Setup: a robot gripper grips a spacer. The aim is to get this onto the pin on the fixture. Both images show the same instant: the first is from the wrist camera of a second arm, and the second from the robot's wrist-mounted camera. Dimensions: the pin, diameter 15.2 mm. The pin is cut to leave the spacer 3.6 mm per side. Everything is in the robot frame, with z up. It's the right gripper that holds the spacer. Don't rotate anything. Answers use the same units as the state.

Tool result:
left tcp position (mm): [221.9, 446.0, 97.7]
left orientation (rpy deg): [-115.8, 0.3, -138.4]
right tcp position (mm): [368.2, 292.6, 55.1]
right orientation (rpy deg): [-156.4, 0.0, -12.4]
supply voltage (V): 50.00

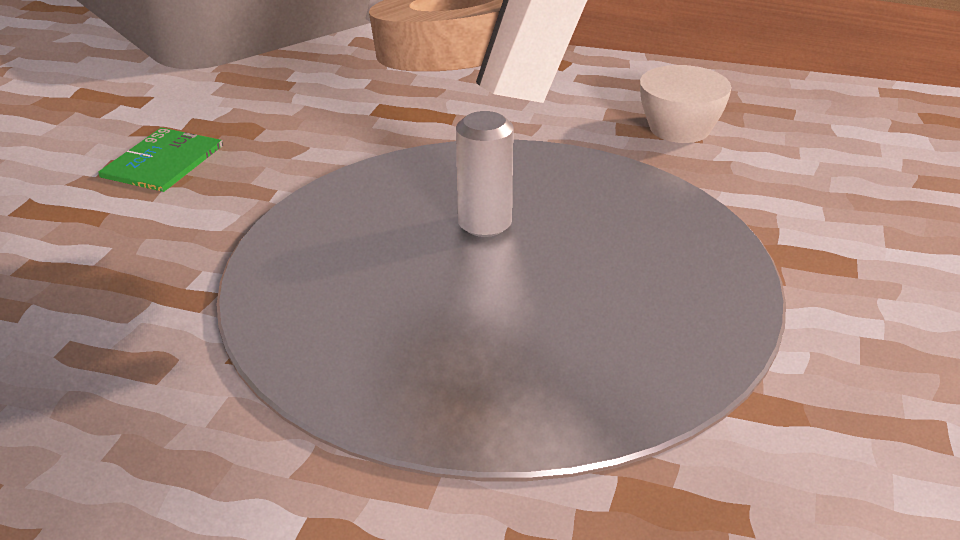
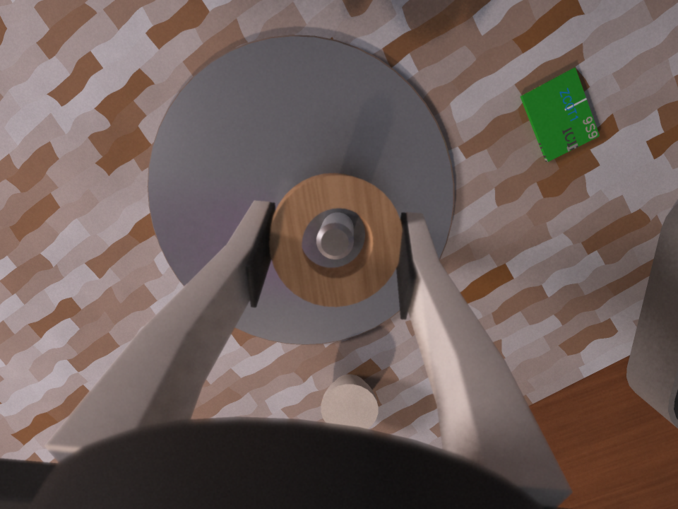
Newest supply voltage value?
50.00 V
